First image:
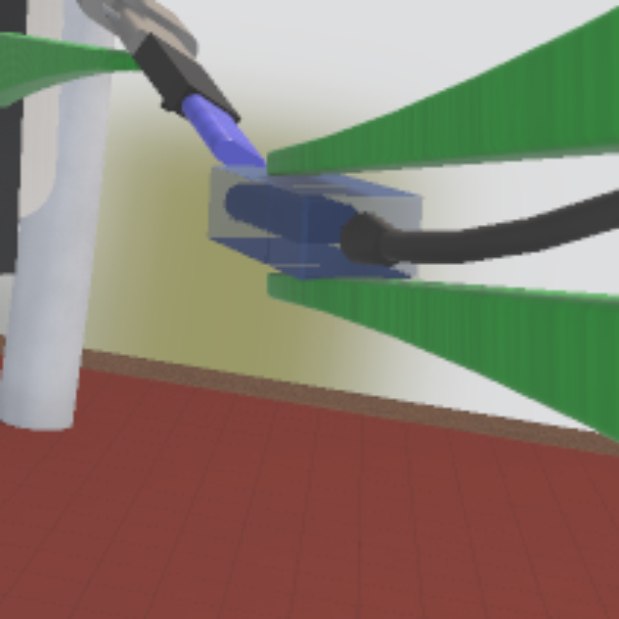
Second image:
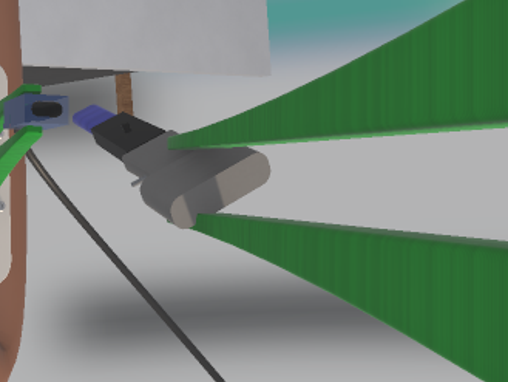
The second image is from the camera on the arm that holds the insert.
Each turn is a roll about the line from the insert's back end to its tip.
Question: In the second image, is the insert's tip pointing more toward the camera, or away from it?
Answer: away

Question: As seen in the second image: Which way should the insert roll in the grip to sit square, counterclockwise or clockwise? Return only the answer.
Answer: clockwise
